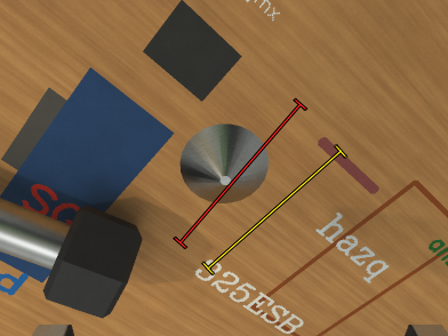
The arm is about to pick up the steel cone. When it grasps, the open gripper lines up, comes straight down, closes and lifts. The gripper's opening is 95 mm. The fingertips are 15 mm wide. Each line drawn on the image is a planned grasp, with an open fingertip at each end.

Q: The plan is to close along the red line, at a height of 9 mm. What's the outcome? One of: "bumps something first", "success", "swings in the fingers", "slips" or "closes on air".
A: slips
